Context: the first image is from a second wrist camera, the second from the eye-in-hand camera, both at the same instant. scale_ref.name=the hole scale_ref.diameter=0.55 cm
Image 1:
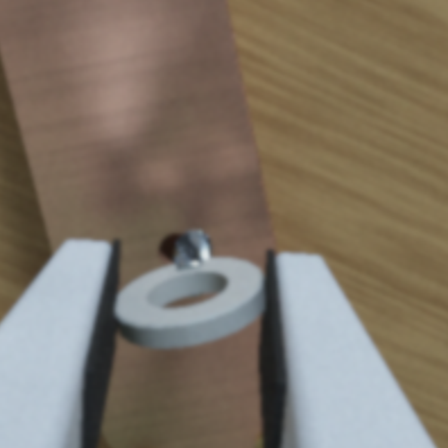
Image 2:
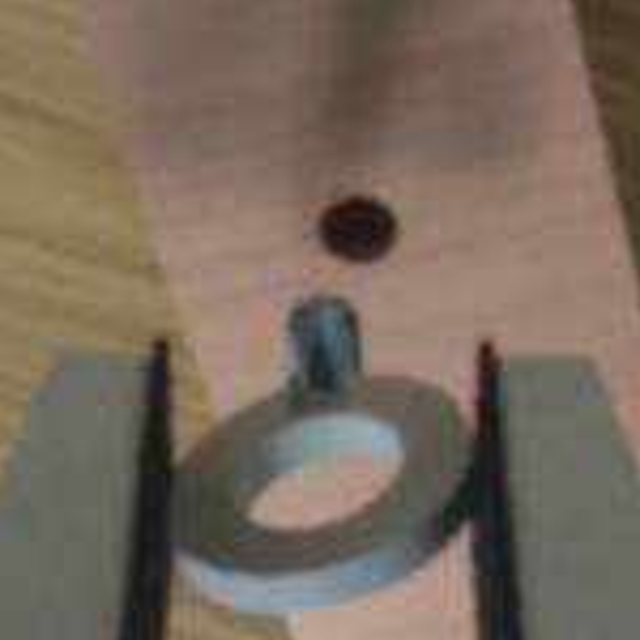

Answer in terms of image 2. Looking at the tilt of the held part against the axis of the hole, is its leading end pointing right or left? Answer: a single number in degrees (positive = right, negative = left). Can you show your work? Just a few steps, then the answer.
Leading end at [323, 322]
20 mm back along its center line: [323, 513]
If it were straight, that would be at [322, 511]
The difference has a component of 1.3 px right
At about 17.23 px/mm, that's 1.3 / 17.23 = 0.1 mm
Its tail end leans asin(0.1 / 20) = 0° that way
So: 0
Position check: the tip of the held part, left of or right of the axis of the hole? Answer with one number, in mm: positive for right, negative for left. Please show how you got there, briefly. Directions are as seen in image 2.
Leading end at [323, 322], hole at [358, 230]
Gap along the axis ≈ 6.1 mm
Pushed straight in, it lands at [324, 272]
Its miss has a component of 34.1 px left
Scale that way ≈ 14.9 px/mm
Offset = 34.1 / 14.9 = 2.3 mm
So: -2.3
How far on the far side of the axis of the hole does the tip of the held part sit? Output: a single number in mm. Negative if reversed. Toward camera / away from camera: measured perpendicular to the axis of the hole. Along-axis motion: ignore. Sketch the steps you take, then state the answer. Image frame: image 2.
Image 2: leading end at [323, 322], hole at [358, 230]
Image 1: leading end at [194, 246], hole at [177, 250]
Let g be the gap along the axis, d the offset away from image 2's camera, and s the offset to the right in image 2
s ≈ -2.3 mm
In image 2 it looks 6.0 mm out along the axis: 0.52 g + 0.86 d + 0.01 s = 6.0
In image 1 it looks -0.8 mm out along the axis: 0.38 g - 0.92 d + 0.04 s = -0.8
Solving: g = 6.1 mm, d = 3.3 mm
So: 3.3
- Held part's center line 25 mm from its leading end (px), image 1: [188, 326]
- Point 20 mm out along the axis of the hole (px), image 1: [172, 311]
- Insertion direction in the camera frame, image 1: [0.00, -0.32, 0.95]
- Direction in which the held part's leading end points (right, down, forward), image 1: [0.00, -0.32, 0.95]
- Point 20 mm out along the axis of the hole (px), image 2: [360, 403]
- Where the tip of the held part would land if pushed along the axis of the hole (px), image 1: [195, 229]
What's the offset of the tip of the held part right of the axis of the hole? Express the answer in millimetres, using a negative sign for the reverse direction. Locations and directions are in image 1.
2.2
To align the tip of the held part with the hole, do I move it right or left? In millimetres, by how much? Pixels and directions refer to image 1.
Left, 2.2 mm
